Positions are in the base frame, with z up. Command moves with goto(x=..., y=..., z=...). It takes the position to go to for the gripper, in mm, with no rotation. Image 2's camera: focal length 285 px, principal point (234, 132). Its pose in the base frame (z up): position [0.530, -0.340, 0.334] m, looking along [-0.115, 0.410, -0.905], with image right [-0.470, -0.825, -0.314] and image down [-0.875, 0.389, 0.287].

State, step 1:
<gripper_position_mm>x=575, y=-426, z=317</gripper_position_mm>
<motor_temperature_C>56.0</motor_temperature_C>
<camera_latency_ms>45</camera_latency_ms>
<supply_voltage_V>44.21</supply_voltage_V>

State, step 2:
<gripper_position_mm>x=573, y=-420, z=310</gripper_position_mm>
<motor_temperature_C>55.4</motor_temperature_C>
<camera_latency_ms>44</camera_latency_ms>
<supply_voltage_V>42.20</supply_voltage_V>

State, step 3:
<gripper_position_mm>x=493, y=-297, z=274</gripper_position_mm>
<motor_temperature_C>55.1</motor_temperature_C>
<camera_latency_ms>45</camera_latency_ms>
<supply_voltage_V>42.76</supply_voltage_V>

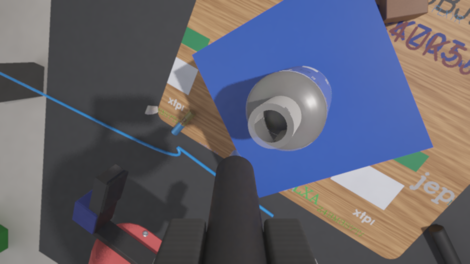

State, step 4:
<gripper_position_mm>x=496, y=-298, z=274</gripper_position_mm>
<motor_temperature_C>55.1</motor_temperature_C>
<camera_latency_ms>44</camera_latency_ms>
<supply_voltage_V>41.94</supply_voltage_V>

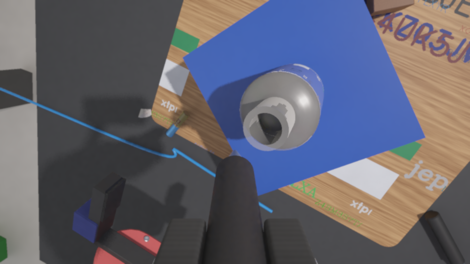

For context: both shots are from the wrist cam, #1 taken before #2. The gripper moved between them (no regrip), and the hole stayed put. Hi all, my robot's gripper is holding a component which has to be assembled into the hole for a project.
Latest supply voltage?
41.94 V
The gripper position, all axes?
x=496, y=-298, z=274
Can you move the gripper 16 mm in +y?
goto(x=496, y=-282, z=274)
